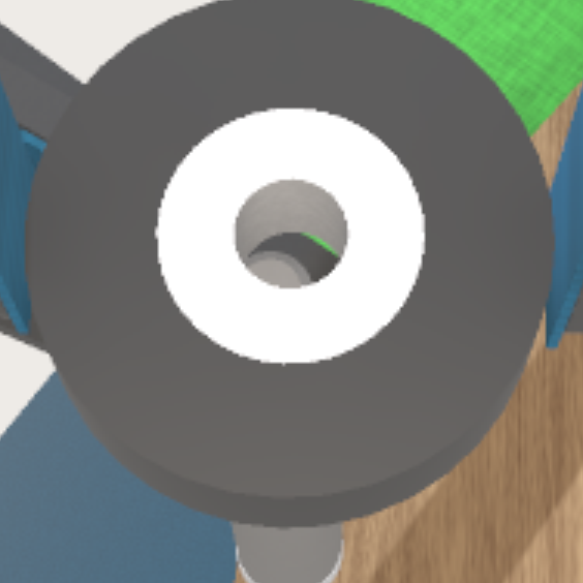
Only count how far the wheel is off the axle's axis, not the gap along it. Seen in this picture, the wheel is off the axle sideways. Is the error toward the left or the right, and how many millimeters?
Toward the right, 2 mm
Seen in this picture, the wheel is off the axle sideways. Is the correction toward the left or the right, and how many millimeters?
Toward the left, 2 mm
